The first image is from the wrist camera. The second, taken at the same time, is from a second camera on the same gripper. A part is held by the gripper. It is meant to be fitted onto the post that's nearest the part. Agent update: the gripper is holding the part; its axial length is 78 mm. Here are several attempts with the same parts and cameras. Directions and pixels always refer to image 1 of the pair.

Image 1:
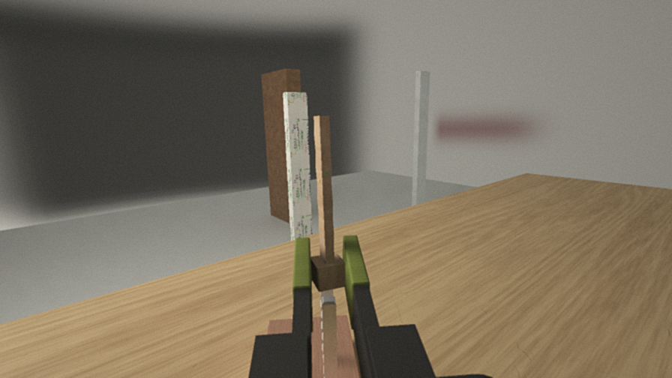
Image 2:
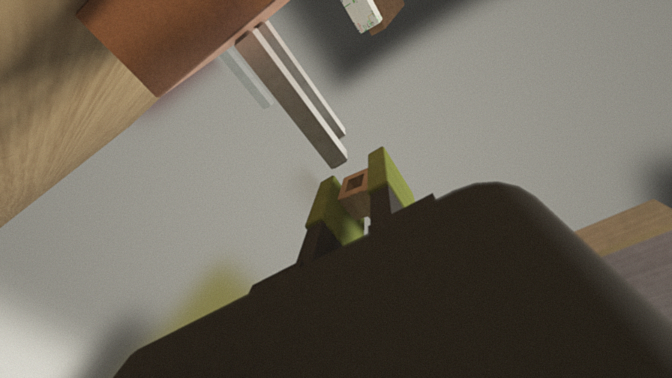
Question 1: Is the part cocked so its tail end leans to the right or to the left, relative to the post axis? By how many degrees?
1 degree left
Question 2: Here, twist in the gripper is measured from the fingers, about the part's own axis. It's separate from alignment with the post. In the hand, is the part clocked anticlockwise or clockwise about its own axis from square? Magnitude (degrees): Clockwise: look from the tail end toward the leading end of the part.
14 degrees anticlockwise
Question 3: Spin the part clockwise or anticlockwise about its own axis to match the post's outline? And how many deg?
14 degrees clockwise
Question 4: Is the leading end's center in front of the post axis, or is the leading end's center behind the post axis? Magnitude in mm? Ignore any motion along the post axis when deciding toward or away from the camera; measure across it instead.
1.8 mm in front

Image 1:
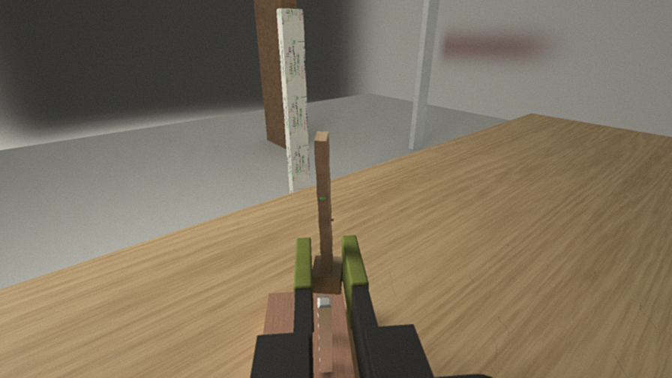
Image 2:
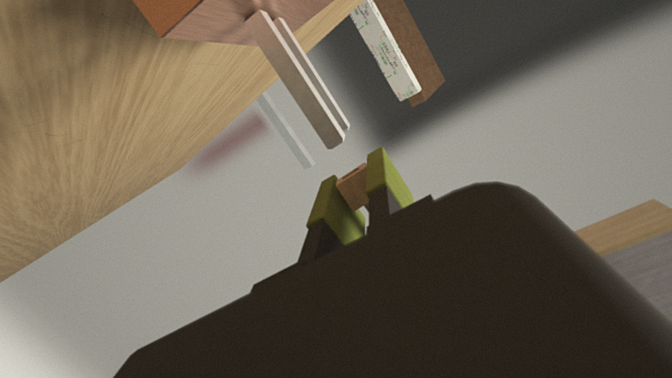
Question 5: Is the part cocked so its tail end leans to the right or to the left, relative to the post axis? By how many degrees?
1 degree left
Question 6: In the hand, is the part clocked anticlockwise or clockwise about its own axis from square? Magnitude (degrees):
10 degrees clockwise
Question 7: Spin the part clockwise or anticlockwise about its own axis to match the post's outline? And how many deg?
10 degrees anticlockwise
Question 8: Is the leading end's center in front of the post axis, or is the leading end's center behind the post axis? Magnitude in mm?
0.1 mm in front

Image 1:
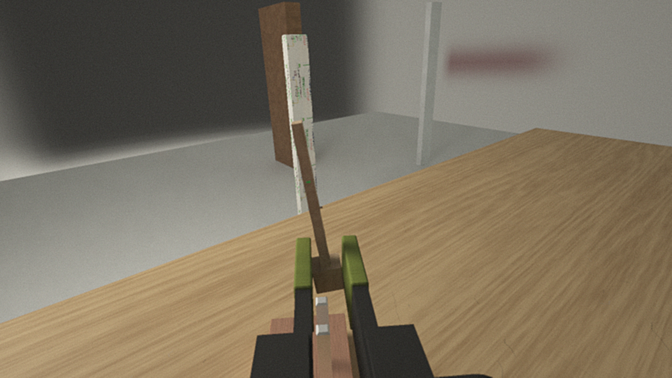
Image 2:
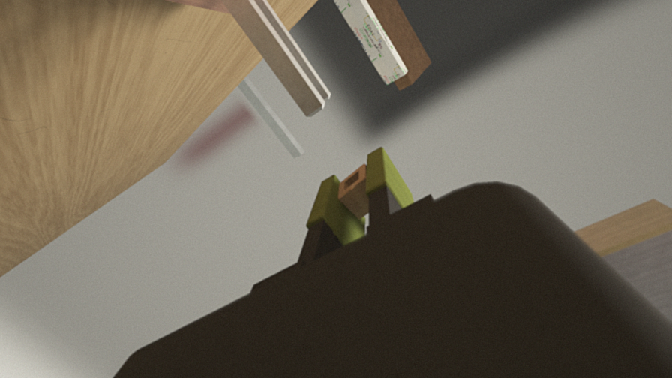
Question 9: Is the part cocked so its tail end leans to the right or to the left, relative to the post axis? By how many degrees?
7 degrees left
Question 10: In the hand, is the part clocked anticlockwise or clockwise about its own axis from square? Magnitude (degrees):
0 degrees
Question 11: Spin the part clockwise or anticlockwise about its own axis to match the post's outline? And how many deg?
1 degree clockwise
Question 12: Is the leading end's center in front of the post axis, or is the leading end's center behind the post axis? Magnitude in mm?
0.4 mm behind
